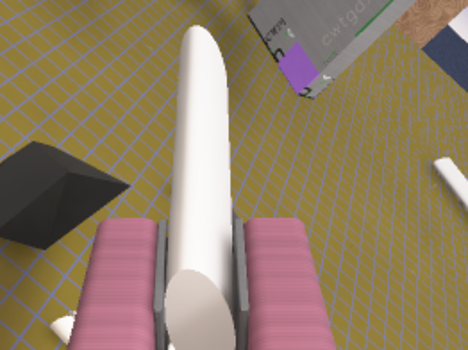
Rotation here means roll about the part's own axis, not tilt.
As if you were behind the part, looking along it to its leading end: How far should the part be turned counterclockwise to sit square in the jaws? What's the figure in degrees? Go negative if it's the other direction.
-8
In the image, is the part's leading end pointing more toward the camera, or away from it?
away
